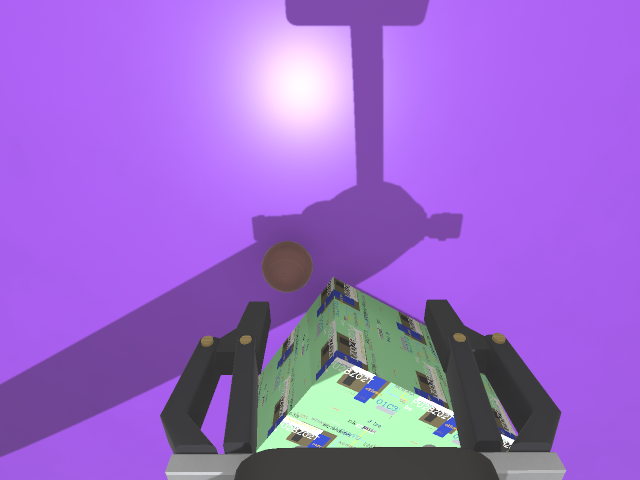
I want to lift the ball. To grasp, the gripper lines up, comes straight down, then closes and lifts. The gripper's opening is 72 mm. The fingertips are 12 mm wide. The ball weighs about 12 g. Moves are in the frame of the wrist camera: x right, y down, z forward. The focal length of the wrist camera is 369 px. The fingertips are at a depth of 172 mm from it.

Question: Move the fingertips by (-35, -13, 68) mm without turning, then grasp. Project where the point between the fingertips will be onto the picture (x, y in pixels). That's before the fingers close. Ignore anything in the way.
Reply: (285, 271)

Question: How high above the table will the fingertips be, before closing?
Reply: 20 mm

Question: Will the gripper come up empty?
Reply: No.

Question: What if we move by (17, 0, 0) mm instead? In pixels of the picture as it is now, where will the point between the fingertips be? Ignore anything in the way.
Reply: (383, 310)

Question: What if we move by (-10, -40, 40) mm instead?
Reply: (323, 227)

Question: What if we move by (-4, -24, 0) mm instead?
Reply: (337, 260)

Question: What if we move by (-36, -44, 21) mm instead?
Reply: (275, 218)
